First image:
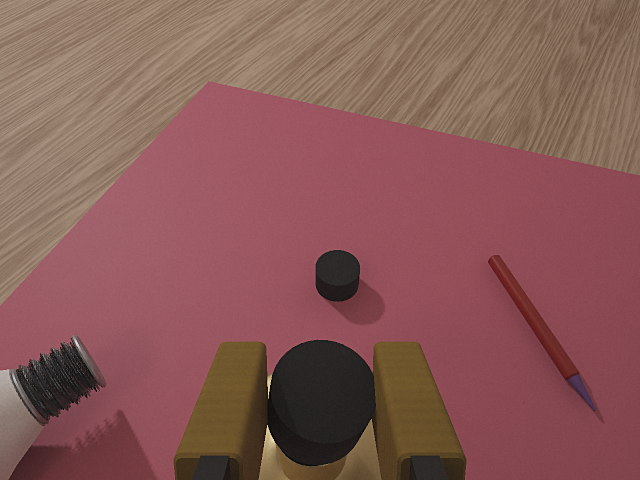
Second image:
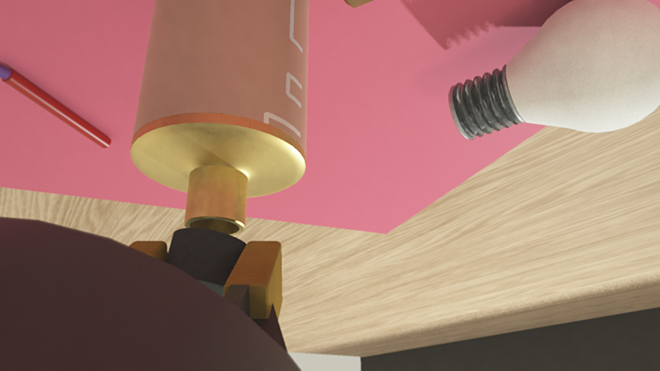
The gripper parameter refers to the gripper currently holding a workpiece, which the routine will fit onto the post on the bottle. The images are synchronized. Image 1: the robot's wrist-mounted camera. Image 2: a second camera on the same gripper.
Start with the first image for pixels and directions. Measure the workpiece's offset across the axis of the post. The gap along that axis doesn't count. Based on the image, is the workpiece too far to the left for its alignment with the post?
No
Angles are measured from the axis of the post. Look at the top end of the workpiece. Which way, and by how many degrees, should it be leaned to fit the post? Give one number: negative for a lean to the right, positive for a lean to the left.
+8°
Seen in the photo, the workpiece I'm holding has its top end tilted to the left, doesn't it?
No
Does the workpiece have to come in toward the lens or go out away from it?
in
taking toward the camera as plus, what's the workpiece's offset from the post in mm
-2 mm
